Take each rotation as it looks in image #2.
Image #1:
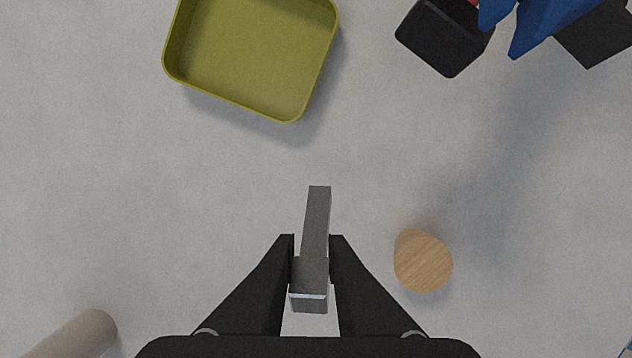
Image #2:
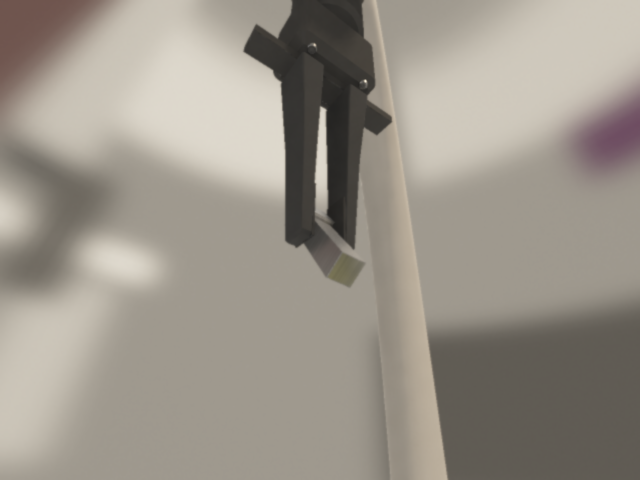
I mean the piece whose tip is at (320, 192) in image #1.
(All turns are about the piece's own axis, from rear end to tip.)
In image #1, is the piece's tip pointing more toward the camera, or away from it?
away
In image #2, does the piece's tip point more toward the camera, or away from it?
toward
